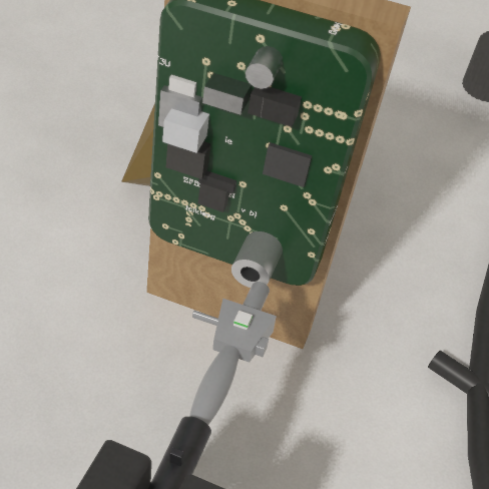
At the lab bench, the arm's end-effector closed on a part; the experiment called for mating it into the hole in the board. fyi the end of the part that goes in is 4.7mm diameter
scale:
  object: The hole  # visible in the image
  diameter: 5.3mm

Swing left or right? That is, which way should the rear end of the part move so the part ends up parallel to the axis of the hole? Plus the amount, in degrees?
0°
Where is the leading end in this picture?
[260, 287]
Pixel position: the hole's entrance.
[250, 274]
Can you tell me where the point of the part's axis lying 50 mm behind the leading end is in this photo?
[186, 447]
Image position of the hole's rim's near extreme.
[252, 268]
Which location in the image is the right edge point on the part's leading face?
[269, 291]
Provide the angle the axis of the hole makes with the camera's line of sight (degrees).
50°
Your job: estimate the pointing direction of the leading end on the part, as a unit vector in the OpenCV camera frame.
[0.40, -0.73, 0.56]
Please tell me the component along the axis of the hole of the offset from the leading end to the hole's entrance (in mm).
3 mm
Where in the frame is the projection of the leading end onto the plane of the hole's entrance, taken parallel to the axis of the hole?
[264, 280]
